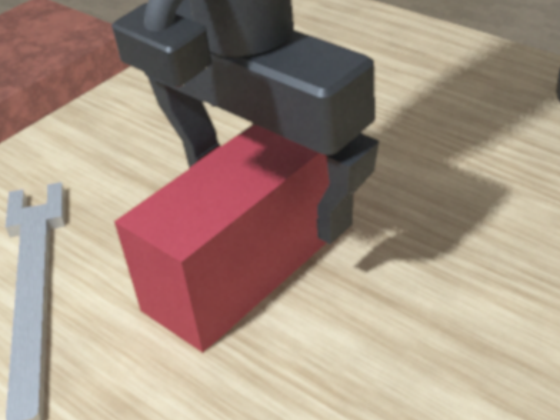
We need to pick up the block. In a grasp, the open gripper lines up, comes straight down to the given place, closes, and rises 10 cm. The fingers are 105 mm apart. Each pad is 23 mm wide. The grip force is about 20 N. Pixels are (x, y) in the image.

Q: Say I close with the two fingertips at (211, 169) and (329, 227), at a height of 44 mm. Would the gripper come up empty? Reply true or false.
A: false
